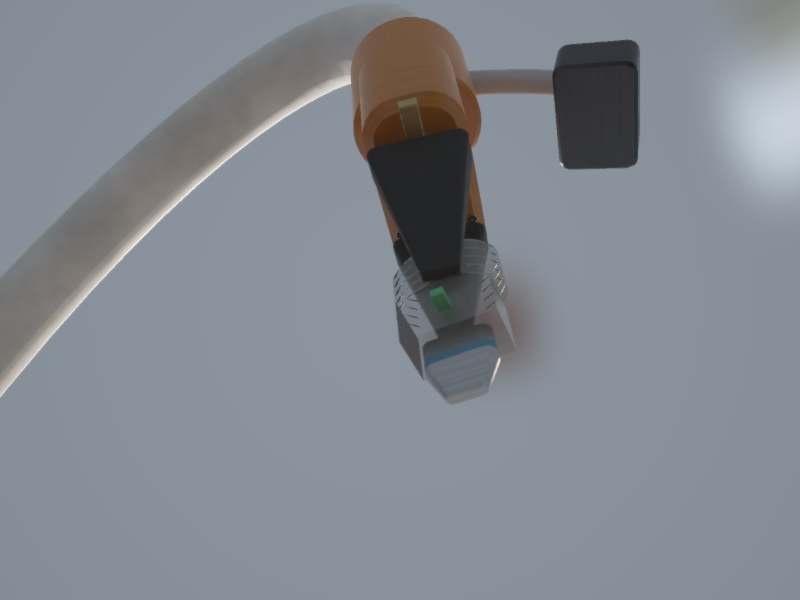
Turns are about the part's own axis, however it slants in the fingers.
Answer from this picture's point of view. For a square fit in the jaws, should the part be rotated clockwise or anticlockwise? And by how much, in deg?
Clockwise, 11 deg
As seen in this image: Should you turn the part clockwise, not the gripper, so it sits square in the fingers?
Yes
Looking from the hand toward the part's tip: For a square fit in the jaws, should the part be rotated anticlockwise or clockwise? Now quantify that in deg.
Anticlockwise, 11 deg
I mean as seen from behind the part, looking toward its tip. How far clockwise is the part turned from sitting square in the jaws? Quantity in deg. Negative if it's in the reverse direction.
+11
